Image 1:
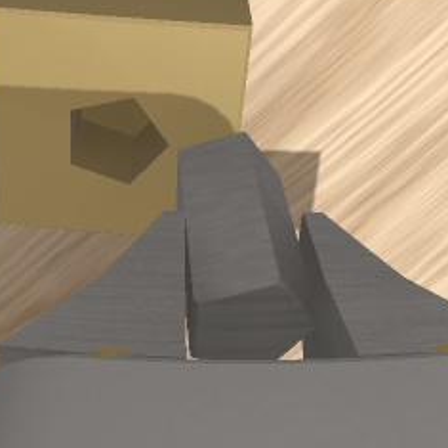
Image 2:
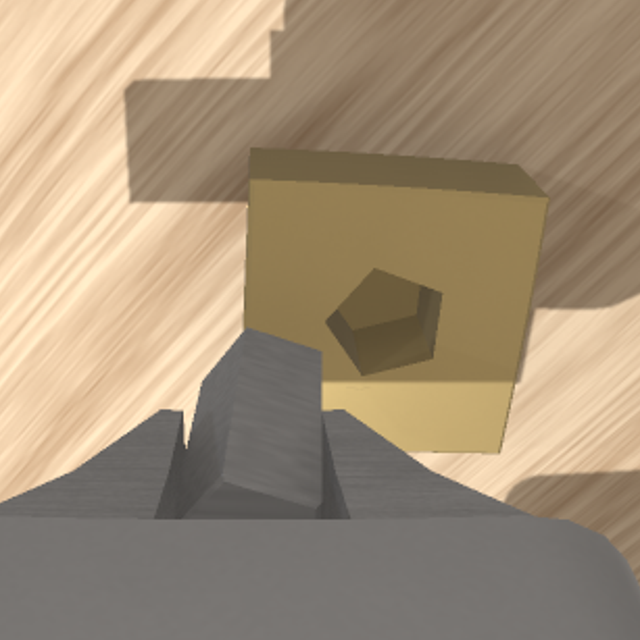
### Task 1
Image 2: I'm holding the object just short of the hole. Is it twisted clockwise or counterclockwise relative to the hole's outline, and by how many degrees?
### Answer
Counterclockwise, 2 degrees.

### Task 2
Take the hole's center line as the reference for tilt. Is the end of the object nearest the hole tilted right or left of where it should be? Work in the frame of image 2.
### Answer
right

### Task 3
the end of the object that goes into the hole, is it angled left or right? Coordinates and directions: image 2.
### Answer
right

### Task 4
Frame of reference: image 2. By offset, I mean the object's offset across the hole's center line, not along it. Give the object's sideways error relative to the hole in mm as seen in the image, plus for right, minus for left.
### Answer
-20.6 mm

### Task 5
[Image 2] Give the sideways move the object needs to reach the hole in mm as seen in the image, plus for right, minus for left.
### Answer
+20.6 mm
